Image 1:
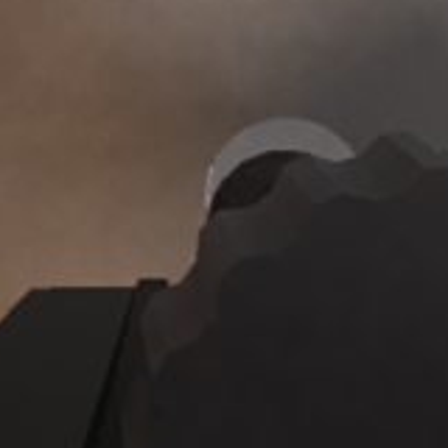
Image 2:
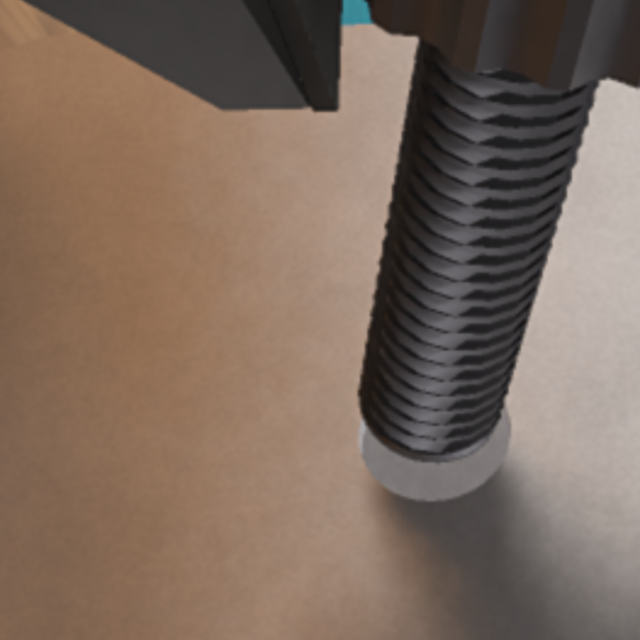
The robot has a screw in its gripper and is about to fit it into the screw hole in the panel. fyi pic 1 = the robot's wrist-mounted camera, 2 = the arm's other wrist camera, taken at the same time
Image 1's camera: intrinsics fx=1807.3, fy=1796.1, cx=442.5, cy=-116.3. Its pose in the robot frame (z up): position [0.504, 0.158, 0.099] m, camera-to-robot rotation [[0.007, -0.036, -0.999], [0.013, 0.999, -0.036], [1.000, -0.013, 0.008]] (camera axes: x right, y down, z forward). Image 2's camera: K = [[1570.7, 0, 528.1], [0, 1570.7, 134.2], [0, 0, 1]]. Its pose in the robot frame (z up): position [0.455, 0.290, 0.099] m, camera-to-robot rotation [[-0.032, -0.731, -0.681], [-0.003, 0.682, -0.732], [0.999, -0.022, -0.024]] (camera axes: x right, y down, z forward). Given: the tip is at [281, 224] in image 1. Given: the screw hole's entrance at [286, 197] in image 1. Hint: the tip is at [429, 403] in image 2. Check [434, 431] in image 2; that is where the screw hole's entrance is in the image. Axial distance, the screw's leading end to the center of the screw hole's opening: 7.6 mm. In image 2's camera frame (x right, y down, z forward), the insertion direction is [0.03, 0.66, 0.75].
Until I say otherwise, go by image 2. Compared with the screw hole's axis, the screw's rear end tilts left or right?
Right

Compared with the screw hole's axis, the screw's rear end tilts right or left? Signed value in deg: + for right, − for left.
12

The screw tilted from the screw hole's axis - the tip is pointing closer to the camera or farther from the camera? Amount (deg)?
1° closer

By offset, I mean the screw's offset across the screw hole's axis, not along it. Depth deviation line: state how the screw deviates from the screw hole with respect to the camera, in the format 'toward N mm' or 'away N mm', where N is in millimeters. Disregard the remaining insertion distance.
toward 1.0 mm

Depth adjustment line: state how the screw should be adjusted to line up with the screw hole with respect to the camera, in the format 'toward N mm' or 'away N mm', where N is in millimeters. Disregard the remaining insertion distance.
away 1.0 mm
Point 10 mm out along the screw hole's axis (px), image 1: [278, 221]
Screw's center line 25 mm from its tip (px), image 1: [318, 279]
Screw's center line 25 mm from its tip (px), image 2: [463, 256]
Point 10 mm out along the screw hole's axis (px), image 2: [427, 383]
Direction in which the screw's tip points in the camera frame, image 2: [-0.18, 0.69, 0.71]
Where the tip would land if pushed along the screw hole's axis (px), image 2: [434, 439]
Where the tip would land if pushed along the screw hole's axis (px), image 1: [287, 206]

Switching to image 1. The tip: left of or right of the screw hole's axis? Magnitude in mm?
0.1 mm right

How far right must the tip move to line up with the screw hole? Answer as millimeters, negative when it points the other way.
-0.1

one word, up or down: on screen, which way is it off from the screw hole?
down

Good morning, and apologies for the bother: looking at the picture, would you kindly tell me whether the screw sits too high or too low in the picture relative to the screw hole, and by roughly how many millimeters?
Too low, by 1.0 mm

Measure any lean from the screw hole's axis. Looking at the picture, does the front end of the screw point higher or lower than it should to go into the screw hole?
lower

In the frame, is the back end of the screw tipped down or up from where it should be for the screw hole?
up
